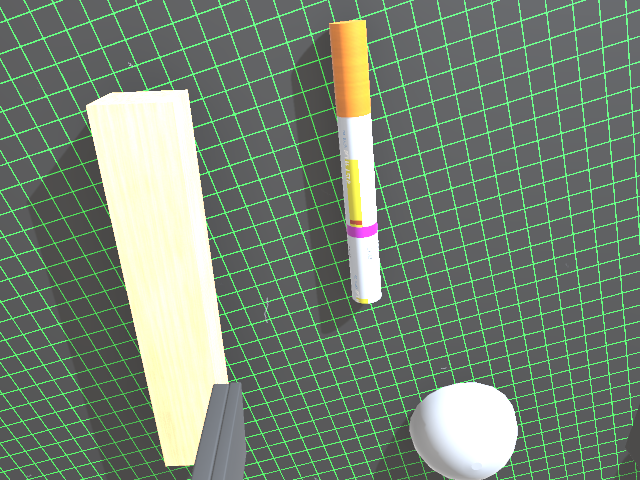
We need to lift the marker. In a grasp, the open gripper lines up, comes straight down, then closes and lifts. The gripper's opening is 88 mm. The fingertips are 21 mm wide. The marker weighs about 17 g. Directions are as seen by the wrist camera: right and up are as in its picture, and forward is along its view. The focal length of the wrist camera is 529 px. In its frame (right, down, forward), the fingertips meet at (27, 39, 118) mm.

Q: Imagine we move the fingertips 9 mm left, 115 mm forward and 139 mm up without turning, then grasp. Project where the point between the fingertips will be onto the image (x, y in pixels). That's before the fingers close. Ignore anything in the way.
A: (360, 15)

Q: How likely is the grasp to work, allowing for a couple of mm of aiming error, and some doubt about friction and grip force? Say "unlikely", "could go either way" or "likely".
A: likely
